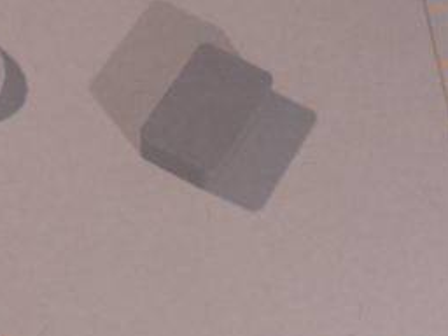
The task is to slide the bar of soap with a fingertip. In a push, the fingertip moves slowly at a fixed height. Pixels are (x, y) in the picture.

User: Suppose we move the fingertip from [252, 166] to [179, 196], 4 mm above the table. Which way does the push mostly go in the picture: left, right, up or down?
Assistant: left

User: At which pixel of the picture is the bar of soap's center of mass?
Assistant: [206, 115]

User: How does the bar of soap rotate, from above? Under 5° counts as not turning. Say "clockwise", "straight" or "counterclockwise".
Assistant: clockwise
